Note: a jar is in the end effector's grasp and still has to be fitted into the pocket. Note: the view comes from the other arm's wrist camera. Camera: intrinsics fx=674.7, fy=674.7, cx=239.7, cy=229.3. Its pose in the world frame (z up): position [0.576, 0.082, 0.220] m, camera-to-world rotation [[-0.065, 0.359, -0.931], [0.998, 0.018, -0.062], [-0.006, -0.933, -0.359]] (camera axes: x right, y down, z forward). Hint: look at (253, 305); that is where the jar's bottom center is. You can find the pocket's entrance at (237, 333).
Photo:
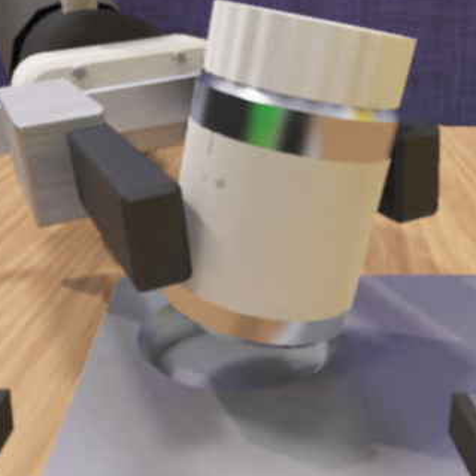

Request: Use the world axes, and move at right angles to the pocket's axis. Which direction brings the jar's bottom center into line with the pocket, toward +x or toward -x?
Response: -x
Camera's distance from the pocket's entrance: 15.5 cm
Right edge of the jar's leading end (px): (334, 320)
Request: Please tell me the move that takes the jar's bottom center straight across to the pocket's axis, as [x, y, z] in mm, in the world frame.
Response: [-8.6, -4.0, 0.0]
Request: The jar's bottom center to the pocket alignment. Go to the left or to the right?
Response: Left
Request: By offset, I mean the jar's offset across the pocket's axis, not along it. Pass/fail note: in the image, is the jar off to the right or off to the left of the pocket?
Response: Off to the right
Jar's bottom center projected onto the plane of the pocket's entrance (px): (253, 353)
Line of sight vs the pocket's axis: 60°
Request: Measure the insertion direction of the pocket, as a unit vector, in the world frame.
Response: [0.00, 0.00, -1.00]
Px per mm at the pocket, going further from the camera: 2.2
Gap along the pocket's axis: 12 mm
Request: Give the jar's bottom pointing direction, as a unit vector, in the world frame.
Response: [0.05, -0.19, -0.98]
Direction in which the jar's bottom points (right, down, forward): [-0.19, 0.93, 0.32]
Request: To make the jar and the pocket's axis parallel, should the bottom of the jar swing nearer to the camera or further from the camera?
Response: Further
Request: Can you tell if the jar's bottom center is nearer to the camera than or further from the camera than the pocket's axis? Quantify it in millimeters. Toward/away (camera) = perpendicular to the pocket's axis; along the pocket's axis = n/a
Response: Nearer, 9 mm
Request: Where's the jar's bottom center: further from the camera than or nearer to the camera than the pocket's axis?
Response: Nearer
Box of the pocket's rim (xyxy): [146, 293, 328, 384]
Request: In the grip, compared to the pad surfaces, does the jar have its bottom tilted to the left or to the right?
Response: Left
